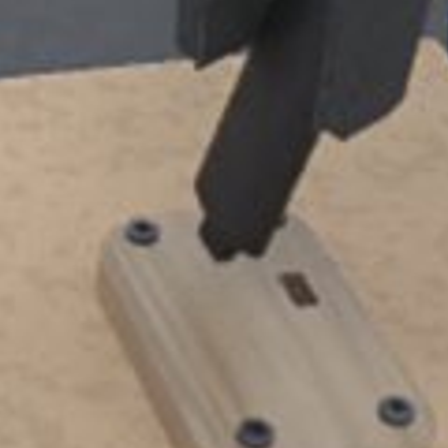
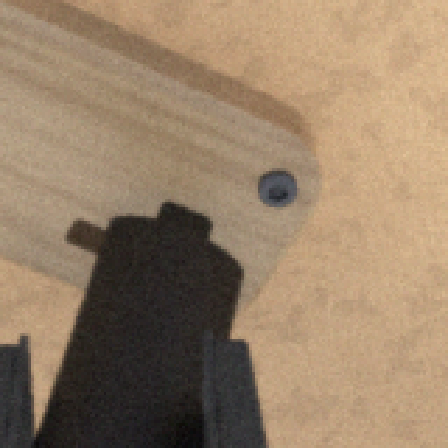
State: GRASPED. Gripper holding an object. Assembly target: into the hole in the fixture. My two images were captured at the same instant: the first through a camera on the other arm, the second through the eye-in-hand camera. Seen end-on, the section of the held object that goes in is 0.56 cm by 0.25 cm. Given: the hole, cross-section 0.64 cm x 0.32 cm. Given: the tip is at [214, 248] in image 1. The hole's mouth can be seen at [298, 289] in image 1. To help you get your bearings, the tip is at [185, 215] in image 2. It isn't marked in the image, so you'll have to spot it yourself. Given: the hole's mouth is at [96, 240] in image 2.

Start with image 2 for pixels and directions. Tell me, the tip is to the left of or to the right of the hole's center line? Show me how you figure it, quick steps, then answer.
Tip at [185, 215], hole at [96, 240]
Gap along the axis ≈ 2.8 mm
Pushed straight in, it lands at [185, 200]
Its miss has a component of 88.1 px to the right
Scale that way ≈ 9.74 px/mm
Offset = 88.1 / 9.74 = 9.0 mm
=> Right
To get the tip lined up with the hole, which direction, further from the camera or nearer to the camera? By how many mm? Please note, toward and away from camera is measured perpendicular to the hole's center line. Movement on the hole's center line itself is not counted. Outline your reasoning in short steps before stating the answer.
Image 2: tip at [185, 215], hole at [96, 240]
Image 1: tip at [214, 248], hole at [298, 289]
Let g be the gap along the axis, d the offset away from image 2's camera, and s the offset to the right in image 2
s ≈ 9.0 mm
In image 2 it looks -2.8 mm out along the axis: 0.58 g + 0.82 d - 0.04 s = -2.8
In image 1 it looks 2.7 mm out along the axis: 0.8 g + 0.5 d + 0.33 s = 2.7
Solving: g = 2.7 mm, d = -4.9 mm
=> 4.9 mm further
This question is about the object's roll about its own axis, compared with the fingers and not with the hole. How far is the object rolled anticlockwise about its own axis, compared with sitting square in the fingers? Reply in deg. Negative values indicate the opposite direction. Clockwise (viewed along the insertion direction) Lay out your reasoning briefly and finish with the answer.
Across its tip, its midline runs from [163, 206] to [207, 224]
Square in the fingers, that would run from [162, 213] to [209, 218]
So it's rolled about 21° clockwise
=> -21
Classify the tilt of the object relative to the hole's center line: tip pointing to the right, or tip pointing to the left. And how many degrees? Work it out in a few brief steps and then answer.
Tip at [185, 215]
20 mm back along its center line: [145, 358]
If it were straight, that would be at [191, 344]
The difference has a component of 45.2 px to the left
At about 11.15 px/mm, that's 45.2 / 11.15 = 4.1 mm
Its rear end leans asin(4.1 / 20) = 12° that way, so its tip points to the right
=> 12 degrees right
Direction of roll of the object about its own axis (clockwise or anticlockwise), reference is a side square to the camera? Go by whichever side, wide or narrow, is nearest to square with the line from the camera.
Clockwise
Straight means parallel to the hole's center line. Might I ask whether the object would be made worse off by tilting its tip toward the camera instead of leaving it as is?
Yes
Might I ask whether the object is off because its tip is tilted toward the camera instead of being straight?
Yes
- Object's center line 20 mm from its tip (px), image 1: [275, 113]
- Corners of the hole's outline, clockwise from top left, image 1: [274, 274], [300, 271], [322, 304], [296, 308]
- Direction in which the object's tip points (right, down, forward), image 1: [-0.22, 0.68, 0.70]
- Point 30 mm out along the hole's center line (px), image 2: [87, 444]
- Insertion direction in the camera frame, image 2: [-0.01, -0.41, 0.91]
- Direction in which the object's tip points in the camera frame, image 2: [0.19, -0.49, 0.85]
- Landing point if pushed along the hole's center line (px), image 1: [211, 268]
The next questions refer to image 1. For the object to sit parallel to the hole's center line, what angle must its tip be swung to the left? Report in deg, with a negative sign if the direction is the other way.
-13
